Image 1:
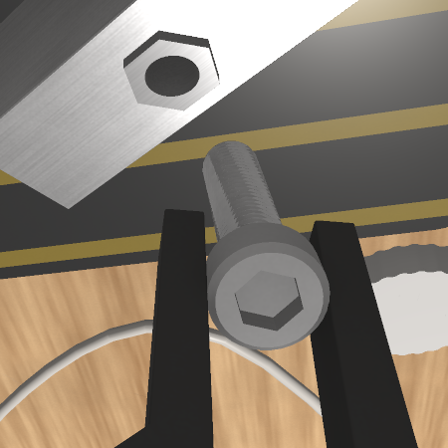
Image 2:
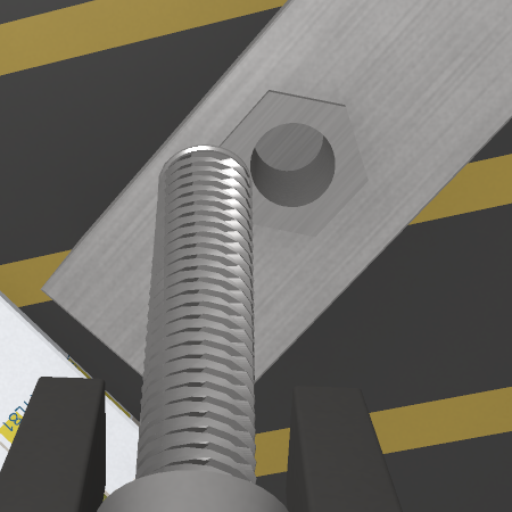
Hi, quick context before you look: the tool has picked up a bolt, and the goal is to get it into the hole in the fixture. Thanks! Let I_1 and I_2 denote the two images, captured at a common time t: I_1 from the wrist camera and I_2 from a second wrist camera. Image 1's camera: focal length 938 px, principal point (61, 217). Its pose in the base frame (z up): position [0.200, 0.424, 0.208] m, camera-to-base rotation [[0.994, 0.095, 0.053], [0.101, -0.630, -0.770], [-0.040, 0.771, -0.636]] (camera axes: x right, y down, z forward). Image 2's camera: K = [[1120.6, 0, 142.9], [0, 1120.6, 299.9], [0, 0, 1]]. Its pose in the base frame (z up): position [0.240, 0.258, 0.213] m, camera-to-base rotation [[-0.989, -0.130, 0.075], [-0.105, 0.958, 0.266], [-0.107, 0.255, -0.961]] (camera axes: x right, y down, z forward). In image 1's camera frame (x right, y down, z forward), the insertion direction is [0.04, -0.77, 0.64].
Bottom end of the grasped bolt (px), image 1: (230, 166)
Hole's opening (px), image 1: (172, 76)
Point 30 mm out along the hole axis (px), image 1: (177, 172)
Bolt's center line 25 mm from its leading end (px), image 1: (242, 209)
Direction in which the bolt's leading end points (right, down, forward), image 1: [0.07, -0.38, 0.92]
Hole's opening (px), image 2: (292, 165)
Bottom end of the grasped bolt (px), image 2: (205, 180)
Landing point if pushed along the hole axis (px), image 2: (214, 153)
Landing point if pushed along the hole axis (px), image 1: (221, 82)
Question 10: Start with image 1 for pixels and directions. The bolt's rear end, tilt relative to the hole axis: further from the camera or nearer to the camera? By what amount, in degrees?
28 degrees nearer
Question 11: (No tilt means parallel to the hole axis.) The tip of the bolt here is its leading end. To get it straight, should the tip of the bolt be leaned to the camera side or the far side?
Lean it 28° to the camera side.
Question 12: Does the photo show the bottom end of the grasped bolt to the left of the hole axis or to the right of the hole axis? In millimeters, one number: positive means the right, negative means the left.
11
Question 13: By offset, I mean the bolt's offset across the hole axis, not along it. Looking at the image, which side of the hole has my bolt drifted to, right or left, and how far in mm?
Right, 11 mm
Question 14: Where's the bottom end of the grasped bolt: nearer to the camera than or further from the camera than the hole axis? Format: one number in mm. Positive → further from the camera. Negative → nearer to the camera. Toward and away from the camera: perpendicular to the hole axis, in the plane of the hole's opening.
3
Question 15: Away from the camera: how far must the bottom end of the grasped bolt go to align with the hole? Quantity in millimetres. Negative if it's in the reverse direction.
-3
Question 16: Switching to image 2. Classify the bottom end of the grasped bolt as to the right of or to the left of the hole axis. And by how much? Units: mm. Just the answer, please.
12 mm left
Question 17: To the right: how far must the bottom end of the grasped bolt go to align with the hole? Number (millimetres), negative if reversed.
12
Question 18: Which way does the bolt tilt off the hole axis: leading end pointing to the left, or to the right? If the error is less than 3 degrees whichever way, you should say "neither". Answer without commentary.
neither
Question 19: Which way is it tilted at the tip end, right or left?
left
